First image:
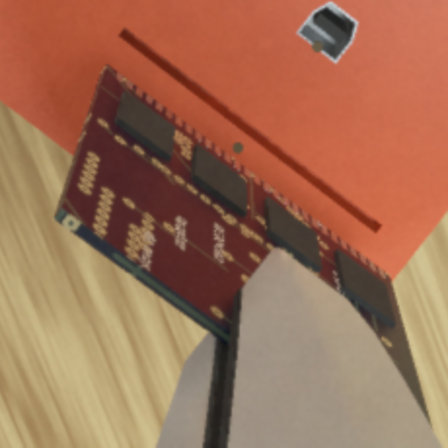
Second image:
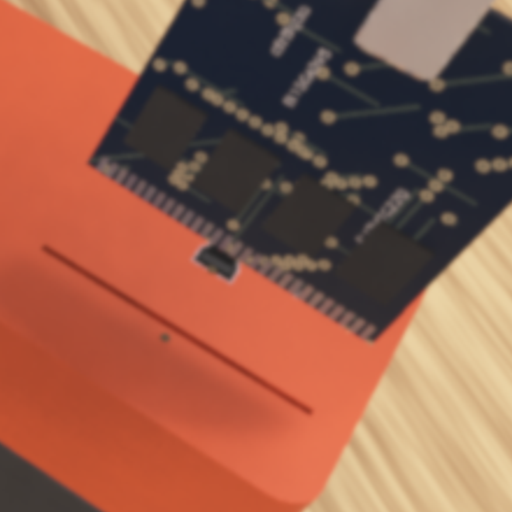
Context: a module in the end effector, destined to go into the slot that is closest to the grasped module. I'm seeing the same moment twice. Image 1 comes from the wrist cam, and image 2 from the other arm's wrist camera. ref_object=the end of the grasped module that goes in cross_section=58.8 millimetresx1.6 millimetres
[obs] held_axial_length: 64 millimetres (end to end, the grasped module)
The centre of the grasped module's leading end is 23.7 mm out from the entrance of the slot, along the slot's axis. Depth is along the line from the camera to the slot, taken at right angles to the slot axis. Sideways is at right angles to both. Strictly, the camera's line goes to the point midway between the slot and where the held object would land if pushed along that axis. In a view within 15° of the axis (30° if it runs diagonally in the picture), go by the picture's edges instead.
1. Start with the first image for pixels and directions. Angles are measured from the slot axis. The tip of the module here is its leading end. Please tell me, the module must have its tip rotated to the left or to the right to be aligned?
To the right.

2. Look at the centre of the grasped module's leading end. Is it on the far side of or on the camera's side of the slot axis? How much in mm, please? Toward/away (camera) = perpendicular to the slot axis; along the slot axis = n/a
0 mm

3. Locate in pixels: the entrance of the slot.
(250, 130)

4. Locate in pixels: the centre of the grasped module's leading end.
(247, 173)

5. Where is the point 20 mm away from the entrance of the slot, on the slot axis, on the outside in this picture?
(247, 167)

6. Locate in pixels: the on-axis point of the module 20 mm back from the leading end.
(249, 219)

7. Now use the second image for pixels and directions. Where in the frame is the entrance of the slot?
(172, 326)

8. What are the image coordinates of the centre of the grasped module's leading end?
(224, 249)

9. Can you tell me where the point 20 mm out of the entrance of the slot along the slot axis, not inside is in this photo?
(215, 262)

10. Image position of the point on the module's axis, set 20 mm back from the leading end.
(280, 177)

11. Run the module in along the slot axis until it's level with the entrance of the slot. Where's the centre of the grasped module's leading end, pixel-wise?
(173, 326)

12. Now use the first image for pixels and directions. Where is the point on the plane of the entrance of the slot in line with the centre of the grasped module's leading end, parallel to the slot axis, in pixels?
(251, 130)

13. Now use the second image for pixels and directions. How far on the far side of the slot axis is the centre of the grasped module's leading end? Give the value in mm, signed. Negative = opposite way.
0
